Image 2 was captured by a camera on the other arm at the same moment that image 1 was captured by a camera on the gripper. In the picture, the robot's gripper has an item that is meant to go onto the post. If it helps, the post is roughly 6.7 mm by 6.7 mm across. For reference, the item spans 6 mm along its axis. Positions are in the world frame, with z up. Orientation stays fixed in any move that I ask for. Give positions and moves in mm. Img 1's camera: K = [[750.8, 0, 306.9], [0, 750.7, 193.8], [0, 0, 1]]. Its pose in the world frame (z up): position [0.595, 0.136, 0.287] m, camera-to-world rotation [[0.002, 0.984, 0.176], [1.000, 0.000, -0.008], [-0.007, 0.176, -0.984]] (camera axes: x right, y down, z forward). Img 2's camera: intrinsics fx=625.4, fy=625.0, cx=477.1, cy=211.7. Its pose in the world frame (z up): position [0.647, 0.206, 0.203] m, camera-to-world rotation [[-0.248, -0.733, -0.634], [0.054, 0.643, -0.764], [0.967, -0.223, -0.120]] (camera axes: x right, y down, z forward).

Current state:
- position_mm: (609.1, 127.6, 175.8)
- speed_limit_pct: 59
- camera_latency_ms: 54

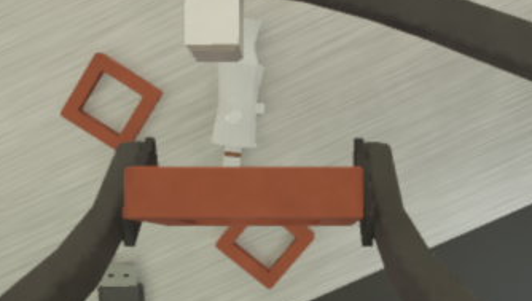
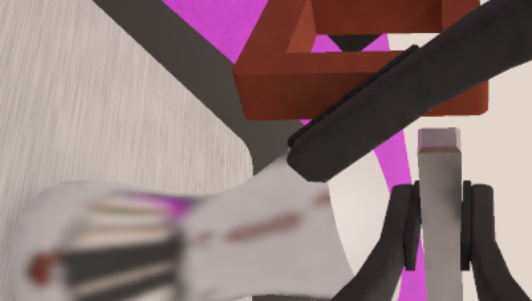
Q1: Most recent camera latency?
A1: 54 ms

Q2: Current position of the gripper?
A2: (609.1, 127.6, 175.8)

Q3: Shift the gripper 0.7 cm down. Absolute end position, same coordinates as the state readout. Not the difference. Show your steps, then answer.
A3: Now at (609.1, 127.6, 175.8)
Move by (0.0, 0.0, -7.0)
x: 609.1 + 0.0 = 609.1
y: 127.6 + 0.0 = 127.6
z: 175.8 - 7.0 = 168.8
Answer: (609.1, 127.6, 168.8)

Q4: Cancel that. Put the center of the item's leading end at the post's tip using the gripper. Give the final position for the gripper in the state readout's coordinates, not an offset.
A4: (592.7, 123.3, 179.9)
